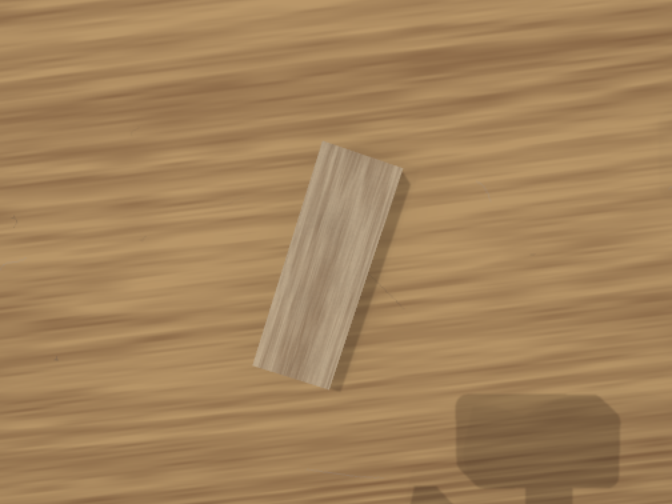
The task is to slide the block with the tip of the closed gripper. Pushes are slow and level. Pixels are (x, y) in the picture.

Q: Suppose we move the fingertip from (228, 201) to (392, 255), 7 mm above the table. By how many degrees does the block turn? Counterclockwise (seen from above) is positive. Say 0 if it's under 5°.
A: -33
